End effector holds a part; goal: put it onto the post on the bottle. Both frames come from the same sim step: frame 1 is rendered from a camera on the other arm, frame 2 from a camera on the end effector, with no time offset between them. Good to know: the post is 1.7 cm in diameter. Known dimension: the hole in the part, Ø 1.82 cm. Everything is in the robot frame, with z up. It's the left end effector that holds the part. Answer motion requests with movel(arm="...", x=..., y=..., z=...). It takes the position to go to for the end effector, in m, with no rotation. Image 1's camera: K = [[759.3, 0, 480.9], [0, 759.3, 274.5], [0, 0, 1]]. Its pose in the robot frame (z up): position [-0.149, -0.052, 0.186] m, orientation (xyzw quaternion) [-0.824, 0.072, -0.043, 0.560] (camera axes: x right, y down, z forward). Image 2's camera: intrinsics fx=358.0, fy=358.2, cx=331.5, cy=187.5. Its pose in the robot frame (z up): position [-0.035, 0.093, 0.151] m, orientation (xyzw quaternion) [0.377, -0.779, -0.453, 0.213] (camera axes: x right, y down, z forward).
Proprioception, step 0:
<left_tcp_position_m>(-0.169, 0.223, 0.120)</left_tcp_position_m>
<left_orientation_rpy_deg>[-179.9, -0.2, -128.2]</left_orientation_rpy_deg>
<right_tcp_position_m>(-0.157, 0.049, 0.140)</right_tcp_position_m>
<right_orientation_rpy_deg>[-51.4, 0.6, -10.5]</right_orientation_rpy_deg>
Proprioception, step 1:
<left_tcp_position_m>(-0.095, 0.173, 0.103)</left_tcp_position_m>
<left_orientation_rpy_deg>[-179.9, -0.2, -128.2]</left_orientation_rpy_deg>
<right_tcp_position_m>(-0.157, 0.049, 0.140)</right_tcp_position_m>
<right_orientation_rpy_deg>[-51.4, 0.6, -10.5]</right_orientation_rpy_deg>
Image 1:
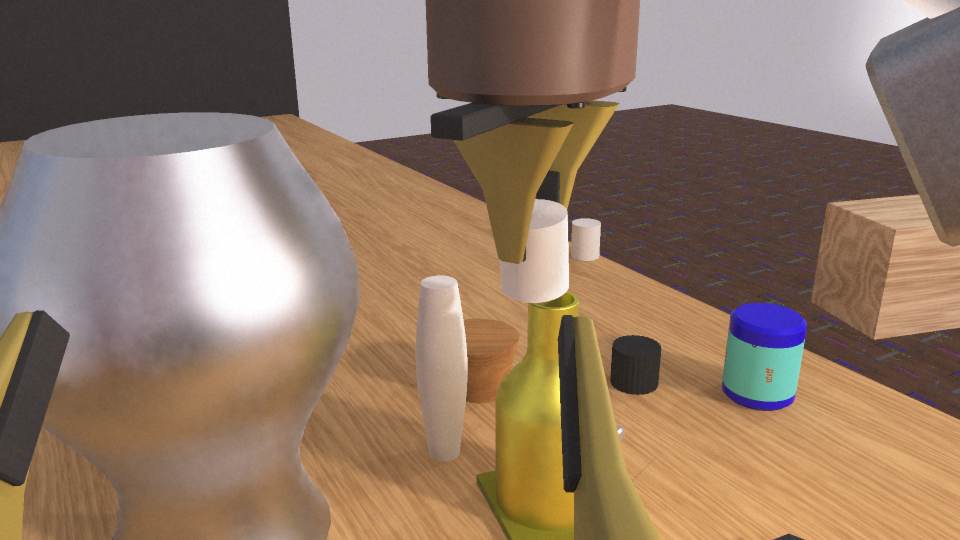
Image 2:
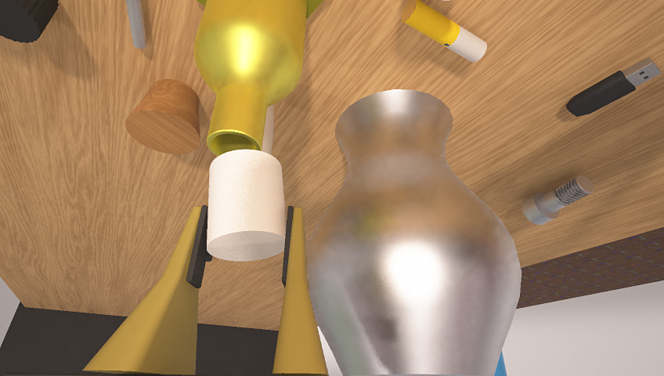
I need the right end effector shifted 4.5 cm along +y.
movel(arm="right", x=-0.157, y=0.094, z=0.140)
